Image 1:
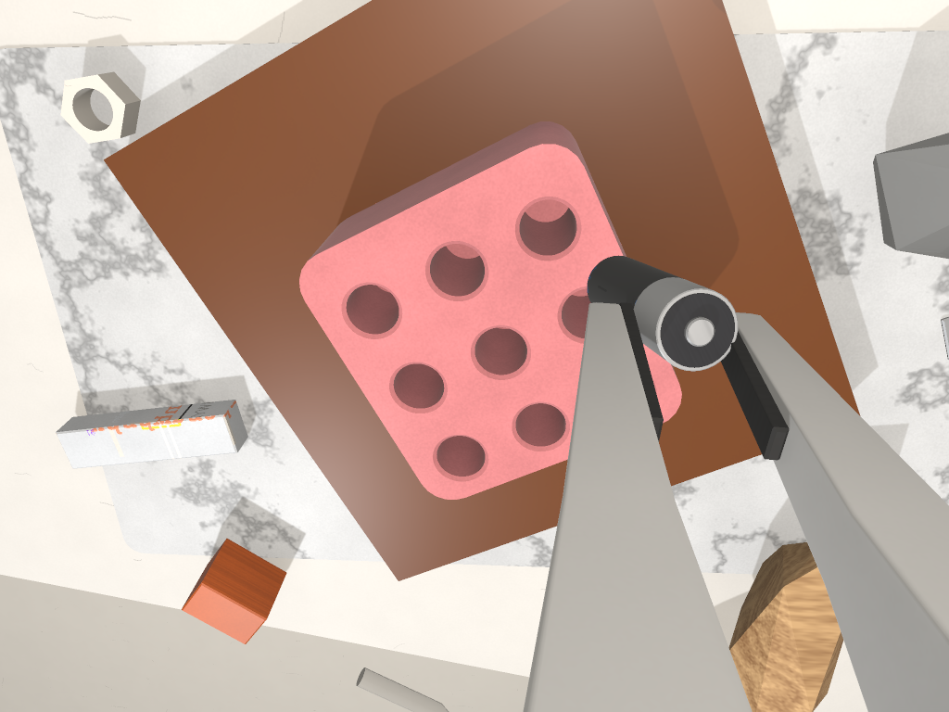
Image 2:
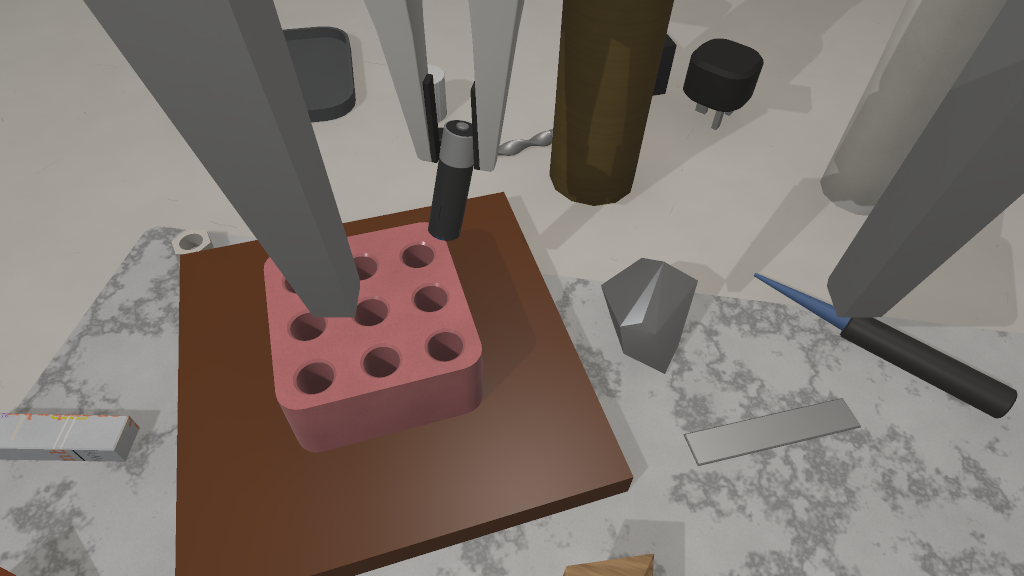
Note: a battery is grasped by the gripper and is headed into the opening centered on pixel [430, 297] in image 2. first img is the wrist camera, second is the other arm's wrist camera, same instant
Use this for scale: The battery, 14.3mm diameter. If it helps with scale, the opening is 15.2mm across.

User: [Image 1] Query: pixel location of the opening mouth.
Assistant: (589, 315)
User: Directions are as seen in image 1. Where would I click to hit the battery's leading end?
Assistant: (616, 285)
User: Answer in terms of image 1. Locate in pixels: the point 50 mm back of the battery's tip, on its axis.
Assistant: (698, 330)
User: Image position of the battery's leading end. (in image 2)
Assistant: (444, 231)
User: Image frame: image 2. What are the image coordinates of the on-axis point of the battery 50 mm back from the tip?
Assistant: (462, 128)
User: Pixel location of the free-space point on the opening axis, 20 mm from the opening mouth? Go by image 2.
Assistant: (427, 267)
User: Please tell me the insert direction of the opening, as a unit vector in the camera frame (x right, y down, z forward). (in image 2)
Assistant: [-0.02, 0.64, 0.77]
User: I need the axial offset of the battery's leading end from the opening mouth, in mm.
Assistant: 24.5 mm
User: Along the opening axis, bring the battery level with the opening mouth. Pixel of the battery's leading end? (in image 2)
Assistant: (447, 268)
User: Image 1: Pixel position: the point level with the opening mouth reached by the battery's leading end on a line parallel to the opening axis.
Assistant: (606, 253)
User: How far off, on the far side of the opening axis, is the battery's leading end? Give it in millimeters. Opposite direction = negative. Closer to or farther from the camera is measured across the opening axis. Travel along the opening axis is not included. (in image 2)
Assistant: 16.0
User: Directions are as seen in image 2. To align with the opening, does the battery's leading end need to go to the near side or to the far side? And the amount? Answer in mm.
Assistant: Near side, 16.0 mm
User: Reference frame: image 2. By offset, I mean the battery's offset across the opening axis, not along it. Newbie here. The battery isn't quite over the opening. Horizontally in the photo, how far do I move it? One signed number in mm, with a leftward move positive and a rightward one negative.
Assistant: +8.8 mm
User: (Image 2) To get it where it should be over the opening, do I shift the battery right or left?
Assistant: left
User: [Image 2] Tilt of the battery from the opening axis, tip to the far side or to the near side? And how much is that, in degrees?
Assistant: Near side, 9°
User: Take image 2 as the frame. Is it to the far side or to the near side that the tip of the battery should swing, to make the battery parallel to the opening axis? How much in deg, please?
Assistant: Far side, 9°
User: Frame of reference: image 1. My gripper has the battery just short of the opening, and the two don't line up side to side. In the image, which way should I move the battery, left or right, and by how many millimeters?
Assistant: Left, 8.3 mm
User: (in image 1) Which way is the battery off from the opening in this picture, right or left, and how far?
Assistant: Right, 8.3 mm
